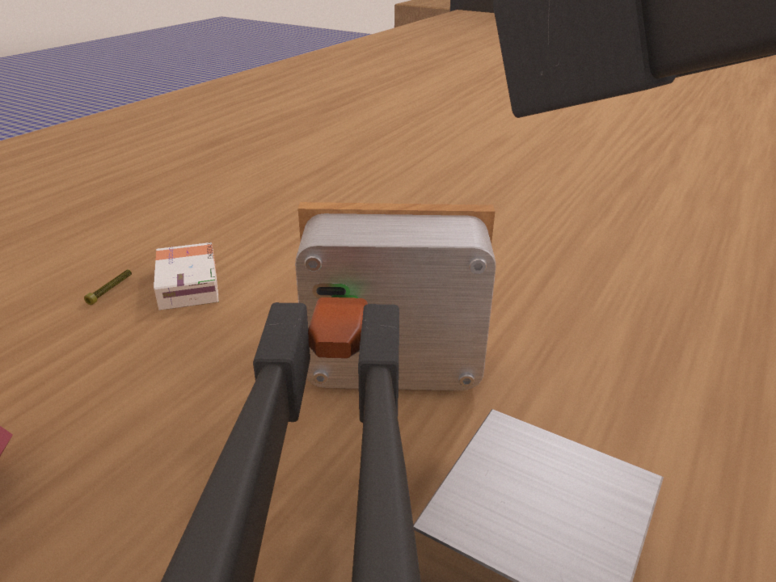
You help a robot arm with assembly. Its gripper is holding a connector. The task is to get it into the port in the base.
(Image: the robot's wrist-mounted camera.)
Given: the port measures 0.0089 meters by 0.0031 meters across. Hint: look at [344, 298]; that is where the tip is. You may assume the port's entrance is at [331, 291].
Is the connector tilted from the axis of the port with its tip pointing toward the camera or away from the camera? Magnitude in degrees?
7 degrees away
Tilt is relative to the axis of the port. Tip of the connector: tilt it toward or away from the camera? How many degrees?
Toward, 7°
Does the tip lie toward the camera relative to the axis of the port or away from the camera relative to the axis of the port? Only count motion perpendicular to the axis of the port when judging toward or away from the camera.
Away
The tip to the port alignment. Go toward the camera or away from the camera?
Toward
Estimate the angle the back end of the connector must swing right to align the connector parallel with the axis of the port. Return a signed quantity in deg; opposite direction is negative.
2
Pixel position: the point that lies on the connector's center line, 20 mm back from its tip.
[337, 330]
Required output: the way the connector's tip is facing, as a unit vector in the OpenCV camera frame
[0.04, -0.41, 0.91]
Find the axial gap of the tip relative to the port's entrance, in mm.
0.3
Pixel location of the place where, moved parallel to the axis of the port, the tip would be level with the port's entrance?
[345, 297]
